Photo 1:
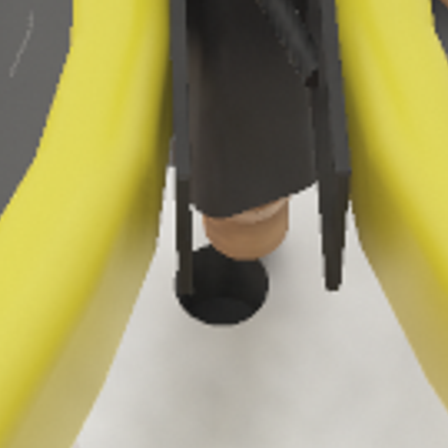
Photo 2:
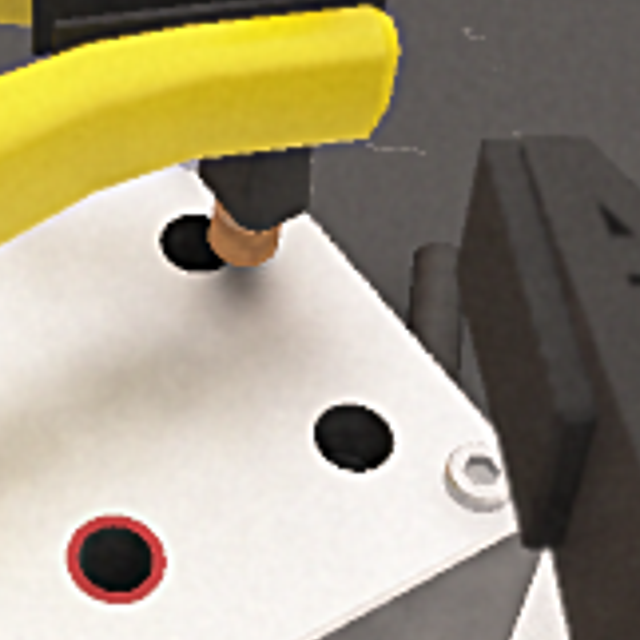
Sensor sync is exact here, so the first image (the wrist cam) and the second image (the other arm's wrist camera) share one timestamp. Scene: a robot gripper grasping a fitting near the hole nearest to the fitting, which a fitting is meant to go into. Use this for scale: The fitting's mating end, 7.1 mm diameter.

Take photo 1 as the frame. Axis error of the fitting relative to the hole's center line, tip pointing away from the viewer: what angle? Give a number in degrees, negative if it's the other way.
-1
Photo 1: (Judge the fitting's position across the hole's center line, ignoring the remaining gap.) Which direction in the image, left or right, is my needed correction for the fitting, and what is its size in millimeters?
Left, 2.0 mm
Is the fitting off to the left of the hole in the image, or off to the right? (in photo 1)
It's off to the right.
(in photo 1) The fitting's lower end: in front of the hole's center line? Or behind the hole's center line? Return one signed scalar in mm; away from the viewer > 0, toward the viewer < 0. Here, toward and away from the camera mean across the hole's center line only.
4.2
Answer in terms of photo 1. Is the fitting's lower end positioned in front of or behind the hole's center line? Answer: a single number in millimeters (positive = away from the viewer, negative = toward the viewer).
4.2
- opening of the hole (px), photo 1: (221, 283)
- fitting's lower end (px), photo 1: (245, 224)
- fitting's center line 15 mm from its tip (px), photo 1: (245, 114)
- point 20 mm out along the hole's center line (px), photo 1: (220, 142)
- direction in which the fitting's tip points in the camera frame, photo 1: [0.03, 0.67, 0.74]
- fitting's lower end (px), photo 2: (243, 240)
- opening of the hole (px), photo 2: (197, 243)
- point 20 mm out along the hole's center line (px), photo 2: (214, 114)
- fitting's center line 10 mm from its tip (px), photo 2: (254, 177)
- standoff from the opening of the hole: 2.3 mm
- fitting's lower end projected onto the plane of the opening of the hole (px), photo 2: (240, 255)
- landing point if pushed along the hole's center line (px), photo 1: (245, 239)
